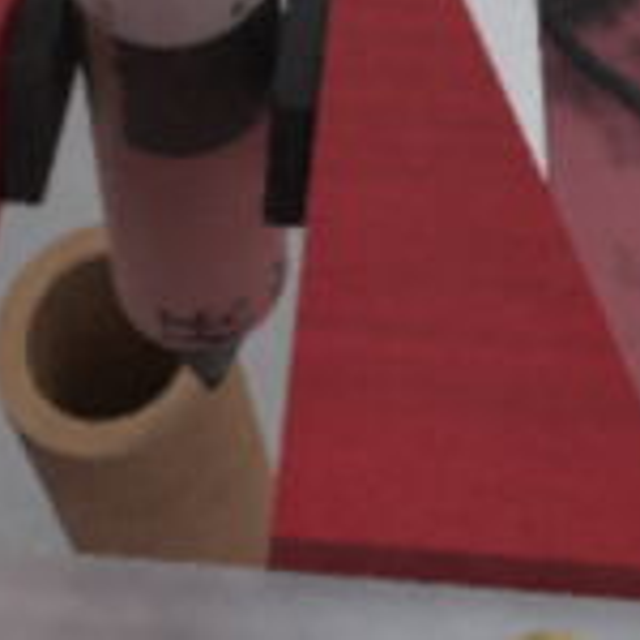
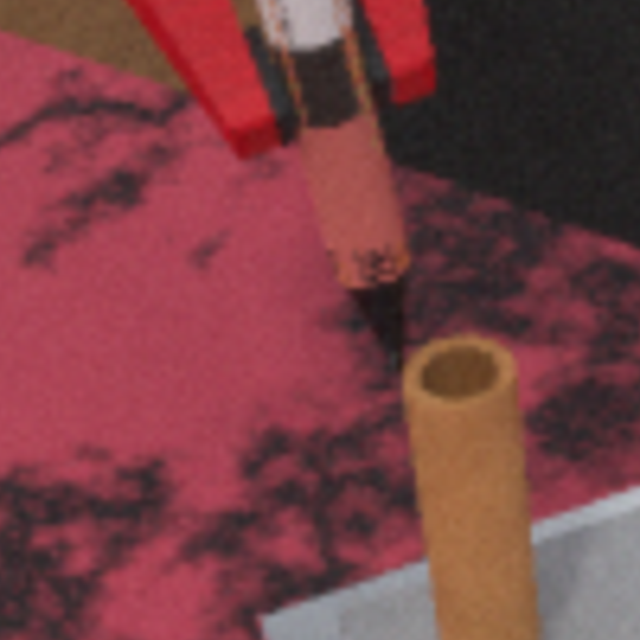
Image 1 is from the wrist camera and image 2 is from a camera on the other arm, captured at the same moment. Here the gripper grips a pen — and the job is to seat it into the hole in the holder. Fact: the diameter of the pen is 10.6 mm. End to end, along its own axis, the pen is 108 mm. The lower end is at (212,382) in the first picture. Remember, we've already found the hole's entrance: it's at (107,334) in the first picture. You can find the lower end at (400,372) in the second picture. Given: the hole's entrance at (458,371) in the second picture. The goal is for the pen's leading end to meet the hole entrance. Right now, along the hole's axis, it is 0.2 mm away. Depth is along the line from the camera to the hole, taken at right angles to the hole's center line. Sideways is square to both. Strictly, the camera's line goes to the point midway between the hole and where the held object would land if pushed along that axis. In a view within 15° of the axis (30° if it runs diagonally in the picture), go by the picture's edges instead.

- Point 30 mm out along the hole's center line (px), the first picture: (24,120)
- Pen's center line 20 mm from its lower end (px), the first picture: (200,256)
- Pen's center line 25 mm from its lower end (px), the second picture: (362,228)
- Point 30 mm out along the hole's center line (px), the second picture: (439,192)
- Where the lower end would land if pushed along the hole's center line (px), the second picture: (400,373)
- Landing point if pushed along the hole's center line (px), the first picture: (212,383)

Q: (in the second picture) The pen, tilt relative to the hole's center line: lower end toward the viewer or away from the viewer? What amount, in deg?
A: 0°

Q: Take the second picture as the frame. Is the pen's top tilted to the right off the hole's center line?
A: No

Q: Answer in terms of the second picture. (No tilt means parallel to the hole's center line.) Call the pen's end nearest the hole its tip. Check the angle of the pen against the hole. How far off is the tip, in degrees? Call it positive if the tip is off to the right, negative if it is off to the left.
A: +6°

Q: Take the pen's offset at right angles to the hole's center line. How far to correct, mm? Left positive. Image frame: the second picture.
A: -8 mm

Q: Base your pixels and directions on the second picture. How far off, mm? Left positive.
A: 8 mm

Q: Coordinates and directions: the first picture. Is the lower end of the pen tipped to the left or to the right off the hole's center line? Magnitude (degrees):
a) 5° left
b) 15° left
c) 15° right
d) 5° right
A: a
